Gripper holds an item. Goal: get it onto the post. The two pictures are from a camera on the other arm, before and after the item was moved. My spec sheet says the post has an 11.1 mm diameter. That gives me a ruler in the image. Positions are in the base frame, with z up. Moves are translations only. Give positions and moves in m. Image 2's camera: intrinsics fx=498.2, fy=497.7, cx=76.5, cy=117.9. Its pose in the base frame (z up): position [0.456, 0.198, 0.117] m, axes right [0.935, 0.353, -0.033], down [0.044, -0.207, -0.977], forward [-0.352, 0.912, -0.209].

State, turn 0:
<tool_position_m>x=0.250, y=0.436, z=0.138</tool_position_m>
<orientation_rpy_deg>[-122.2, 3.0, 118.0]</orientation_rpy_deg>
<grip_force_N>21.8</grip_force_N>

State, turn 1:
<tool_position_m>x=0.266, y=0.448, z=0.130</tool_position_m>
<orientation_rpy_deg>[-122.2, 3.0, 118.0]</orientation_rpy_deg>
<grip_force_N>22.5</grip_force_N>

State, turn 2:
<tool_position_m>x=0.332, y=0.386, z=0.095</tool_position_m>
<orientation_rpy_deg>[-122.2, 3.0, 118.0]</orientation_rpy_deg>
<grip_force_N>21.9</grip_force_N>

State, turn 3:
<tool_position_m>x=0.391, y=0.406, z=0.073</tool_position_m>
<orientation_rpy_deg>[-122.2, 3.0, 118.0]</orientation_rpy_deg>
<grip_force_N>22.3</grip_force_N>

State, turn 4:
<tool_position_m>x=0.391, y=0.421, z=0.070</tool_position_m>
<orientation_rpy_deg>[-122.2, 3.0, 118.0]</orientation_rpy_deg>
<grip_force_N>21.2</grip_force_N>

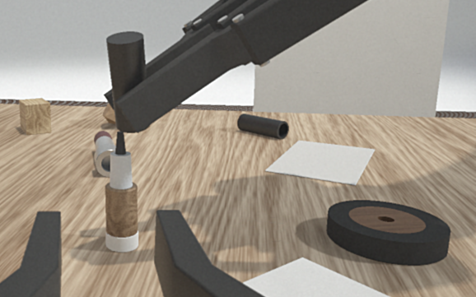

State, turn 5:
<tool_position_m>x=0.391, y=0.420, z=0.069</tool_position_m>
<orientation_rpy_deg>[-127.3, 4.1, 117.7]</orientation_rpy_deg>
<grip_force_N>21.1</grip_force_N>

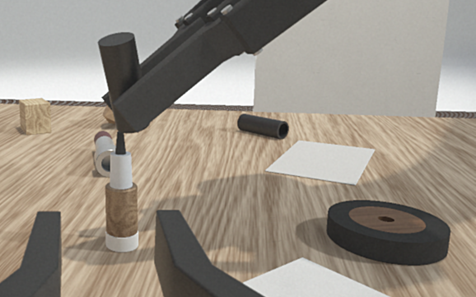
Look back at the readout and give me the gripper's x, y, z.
x=0.391, y=0.420, z=0.069

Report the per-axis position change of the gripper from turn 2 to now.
x=0.059, y=0.034, z=-0.026
